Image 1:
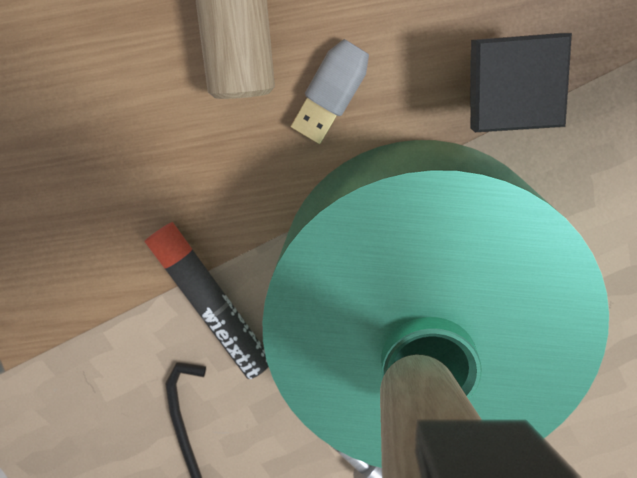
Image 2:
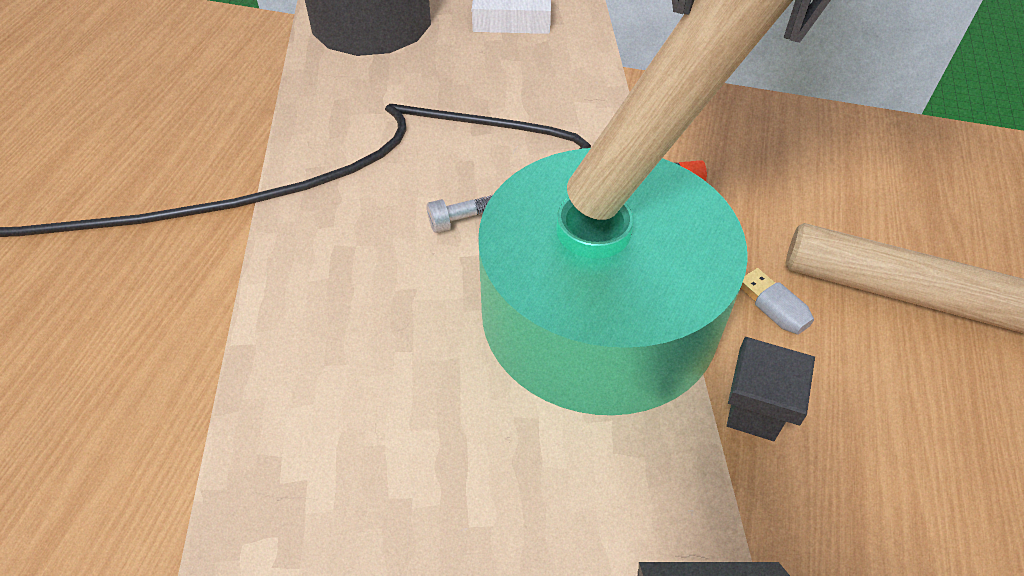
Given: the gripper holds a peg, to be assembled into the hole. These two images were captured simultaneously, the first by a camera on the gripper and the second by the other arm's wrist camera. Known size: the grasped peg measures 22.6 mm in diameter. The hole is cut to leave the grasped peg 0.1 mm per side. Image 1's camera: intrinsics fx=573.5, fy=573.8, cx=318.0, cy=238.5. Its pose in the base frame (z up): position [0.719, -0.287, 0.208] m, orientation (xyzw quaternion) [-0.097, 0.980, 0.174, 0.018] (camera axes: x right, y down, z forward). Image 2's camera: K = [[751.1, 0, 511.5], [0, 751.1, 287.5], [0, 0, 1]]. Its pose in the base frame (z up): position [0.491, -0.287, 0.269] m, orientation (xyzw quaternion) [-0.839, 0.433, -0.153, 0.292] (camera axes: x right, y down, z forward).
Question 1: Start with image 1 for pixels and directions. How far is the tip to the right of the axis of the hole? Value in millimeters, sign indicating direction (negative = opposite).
-5.0

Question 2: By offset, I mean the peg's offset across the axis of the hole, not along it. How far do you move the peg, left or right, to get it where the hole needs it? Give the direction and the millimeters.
5.0 mm right

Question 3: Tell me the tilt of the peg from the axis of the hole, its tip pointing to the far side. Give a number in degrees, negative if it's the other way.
22

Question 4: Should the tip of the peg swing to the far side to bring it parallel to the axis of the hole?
No

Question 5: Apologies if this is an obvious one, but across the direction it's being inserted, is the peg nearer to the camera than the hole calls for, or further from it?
further

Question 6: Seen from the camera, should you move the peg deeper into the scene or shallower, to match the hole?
Shallower
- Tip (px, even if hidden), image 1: (418, 392)
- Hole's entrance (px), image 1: (431, 373)
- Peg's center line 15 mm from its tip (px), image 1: (422, 404)
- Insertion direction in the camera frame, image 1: [0.07, -0.34, 0.94]
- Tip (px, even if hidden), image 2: (591, 198)
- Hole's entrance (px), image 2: (595, 216)
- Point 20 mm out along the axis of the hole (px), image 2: (600, 178)
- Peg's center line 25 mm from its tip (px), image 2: (621, 158)
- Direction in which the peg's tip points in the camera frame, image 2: [-0.36, 0.48, 0.80]
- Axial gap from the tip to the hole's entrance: 4.5 mm
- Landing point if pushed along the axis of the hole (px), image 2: (590, 206)
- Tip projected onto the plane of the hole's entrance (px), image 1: (416, 383)
